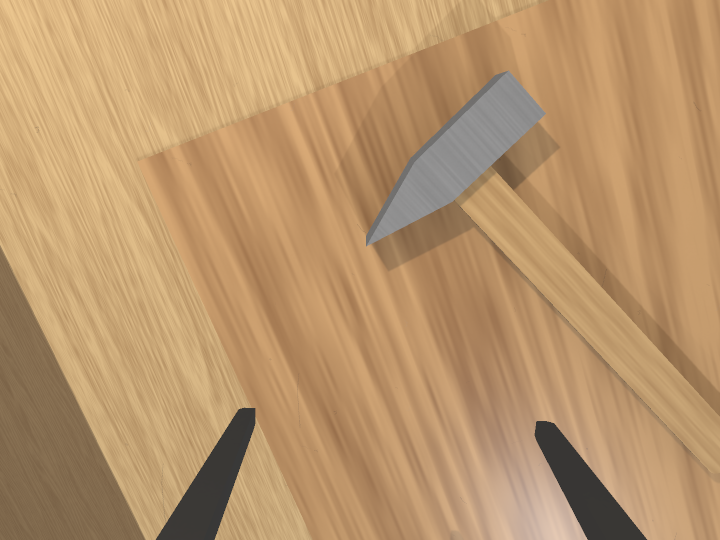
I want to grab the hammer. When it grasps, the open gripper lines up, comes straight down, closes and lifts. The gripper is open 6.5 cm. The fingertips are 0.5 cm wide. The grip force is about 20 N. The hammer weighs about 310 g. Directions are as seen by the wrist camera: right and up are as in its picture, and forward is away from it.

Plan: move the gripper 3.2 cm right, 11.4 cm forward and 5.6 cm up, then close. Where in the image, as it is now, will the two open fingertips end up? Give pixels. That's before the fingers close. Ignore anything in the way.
[378, 218] and [528, 225]

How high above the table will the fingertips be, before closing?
0.9 cm

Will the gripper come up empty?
Yes

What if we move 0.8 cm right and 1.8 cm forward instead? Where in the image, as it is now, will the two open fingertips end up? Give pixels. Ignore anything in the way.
[296, 397] and [542, 408]

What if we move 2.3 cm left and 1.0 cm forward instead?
[168, 405] and [429, 417]

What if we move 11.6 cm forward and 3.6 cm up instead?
[304, 264] and [452, 271]

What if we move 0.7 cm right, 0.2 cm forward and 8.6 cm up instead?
[286, 46] and [561, 59]

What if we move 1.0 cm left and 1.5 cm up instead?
[213, 351] and [493, 363]

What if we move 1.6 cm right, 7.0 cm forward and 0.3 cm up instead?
[335, 354] and [518, 363]

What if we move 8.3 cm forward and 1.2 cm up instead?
[296, 328] and [467, 335]
